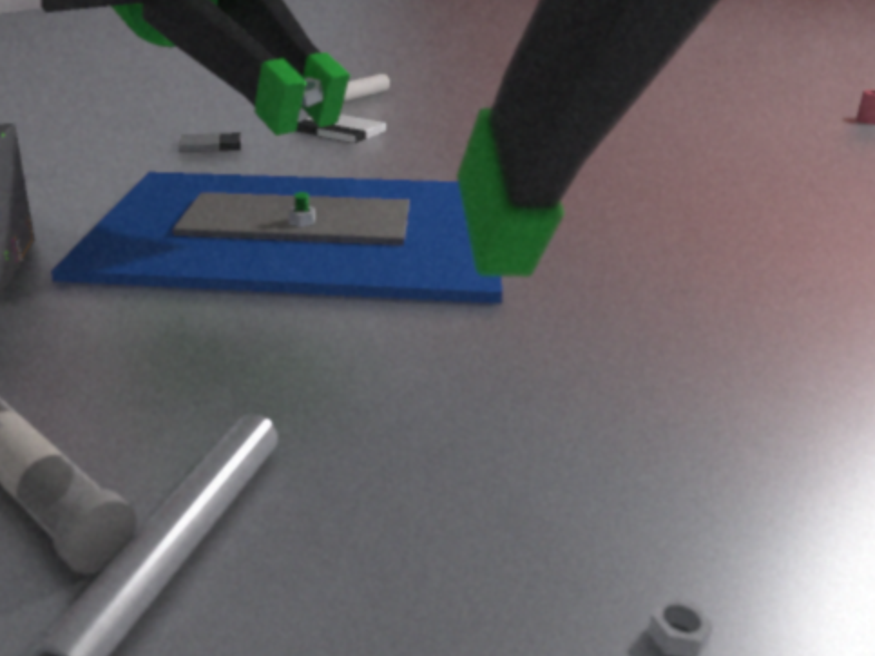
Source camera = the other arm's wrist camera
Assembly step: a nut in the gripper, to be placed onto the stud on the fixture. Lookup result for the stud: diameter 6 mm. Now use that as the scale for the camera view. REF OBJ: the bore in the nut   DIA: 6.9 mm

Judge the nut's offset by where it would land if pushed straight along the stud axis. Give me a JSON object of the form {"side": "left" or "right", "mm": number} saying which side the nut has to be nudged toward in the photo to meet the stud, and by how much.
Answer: {"side": "left", "mm": 3.8}
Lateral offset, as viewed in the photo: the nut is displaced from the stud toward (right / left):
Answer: Right
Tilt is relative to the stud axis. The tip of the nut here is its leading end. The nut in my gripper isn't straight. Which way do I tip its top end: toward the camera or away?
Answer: Away from the camera.
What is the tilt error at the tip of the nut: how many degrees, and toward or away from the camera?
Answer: 18° away from the camera
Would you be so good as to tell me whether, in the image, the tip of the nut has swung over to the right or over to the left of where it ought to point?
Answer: It has swung 12° over to the right.
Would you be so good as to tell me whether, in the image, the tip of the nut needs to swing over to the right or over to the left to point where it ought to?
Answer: It needs to swing 12° over to the left.
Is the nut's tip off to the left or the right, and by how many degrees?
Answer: The right, 12°
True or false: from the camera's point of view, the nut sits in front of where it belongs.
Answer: True
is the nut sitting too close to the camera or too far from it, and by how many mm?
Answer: too close to the camera, 5.3 mm
